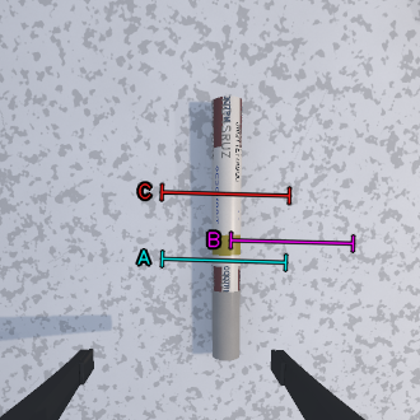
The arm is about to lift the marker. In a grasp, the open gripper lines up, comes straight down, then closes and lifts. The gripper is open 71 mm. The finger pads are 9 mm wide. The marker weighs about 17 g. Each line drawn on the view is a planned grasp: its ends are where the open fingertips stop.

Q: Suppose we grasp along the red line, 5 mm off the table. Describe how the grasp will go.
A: It's held firmly, and lifts cleanly.
